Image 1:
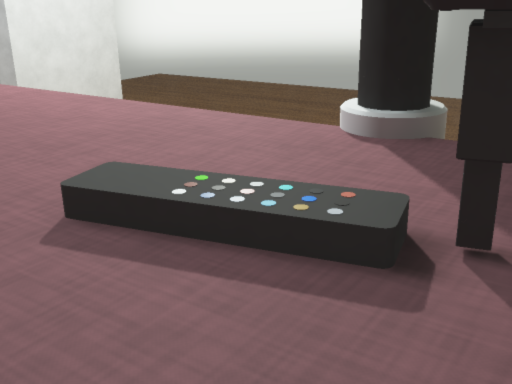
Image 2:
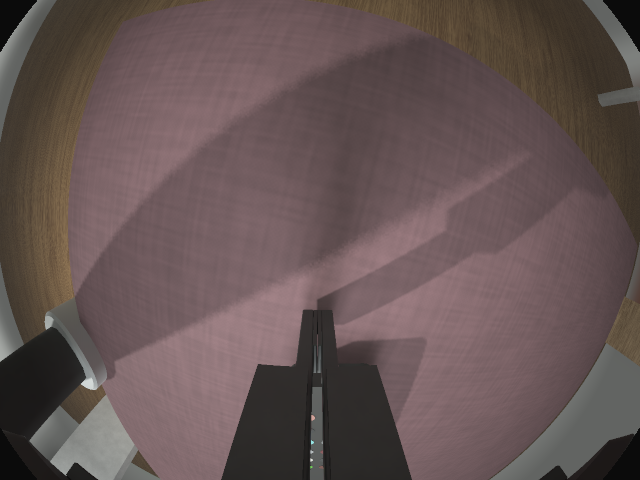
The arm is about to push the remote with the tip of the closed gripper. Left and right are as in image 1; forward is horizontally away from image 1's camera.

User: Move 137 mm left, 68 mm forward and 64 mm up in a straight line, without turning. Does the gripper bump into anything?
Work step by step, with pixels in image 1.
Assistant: Path of the gripper's tip: (473, 242) to (179, 82)
Height above the table: 4 mm to 68 mm
After 25 mm, a finger hits the remote at (408, 198).
Answer: Yes.
